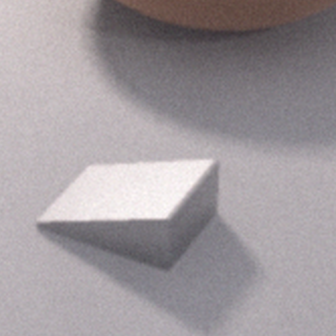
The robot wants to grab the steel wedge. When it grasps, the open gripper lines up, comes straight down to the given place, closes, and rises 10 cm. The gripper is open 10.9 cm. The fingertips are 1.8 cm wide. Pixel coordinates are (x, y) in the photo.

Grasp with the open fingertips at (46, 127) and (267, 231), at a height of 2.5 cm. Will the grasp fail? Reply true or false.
true
